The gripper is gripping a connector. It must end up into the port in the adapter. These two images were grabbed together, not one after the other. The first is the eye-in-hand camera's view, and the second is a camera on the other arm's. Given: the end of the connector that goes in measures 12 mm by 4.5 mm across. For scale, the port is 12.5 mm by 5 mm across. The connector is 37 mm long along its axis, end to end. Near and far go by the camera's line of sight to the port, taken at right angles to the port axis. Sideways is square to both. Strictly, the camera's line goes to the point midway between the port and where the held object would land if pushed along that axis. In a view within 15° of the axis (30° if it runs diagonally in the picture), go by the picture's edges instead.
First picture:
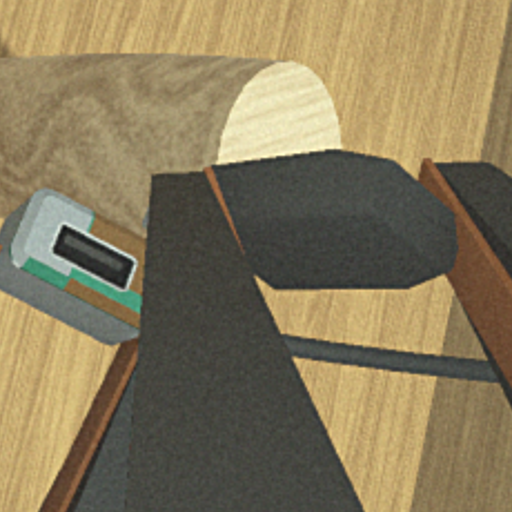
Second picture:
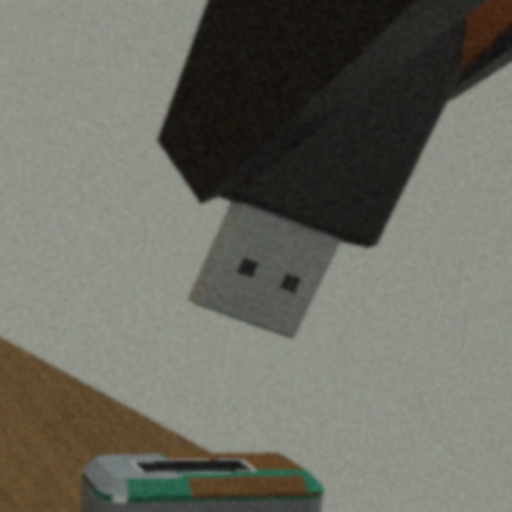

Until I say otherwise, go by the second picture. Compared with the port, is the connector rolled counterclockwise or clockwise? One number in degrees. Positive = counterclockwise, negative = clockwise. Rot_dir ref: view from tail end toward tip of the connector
+1
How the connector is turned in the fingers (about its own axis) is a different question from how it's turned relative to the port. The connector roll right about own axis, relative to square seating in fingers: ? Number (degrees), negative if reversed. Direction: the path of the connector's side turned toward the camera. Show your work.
Across its tip, its midline runs from (192, 302) to (286, 336)
Square in the fingers, that would run from (207, 309) to (269, 329)
So it's rolled about 30° left
Answer: -30
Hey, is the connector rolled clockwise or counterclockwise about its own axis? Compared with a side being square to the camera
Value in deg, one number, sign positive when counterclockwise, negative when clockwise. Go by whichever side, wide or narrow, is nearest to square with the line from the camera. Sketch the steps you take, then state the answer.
Across its tip, its midline runs from (192, 302) to (286, 336)
Square to the camera, that would run from (189, 301) to (291, 339)
So it's rolled about 23° counterclockwise
Answer: +23
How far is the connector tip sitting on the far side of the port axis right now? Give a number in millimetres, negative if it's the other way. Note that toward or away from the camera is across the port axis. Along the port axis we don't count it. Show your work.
The second picture: tip at (239, 319), port at (192, 466)
The first picture: tip at (175, 233), port at (93, 256)
Let g be the gap along the axis, d the offset away from the second picture's camera, and s the offset to the right in the second picture
s ≈ 4.0 mm
In the second picture it looks 17.3 mm out along the axis: 0.96 g + 0.26 d = 17.3
In the first picture it looks 11.2 mm out along the axis: 0.43 g + 0.87 d + 0.23 s = 11.2
Solving: g = 17.1 mm, d = 3.4 mm
Answer: +3.4
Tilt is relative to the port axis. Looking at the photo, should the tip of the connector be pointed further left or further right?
It should be pointed further right.
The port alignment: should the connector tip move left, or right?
left
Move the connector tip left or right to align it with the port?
left
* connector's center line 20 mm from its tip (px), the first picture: (291, 225)
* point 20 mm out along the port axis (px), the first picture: (148, 223)
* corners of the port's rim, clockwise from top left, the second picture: (133, 461), (238, 459), (253, 471), (145, 473)
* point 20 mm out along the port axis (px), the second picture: (204, 296)
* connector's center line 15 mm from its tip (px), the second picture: (298, 193)
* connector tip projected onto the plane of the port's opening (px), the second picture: (228, 461)
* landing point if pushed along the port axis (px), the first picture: (125, 260)
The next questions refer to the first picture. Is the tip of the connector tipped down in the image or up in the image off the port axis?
up
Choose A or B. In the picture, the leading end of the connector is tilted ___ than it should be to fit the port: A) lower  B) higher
B
